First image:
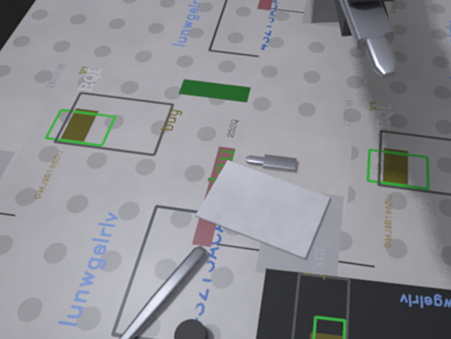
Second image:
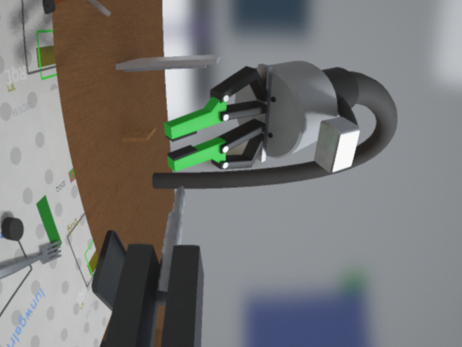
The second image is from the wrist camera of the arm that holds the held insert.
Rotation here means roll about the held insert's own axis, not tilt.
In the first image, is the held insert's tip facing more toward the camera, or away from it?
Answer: Toward
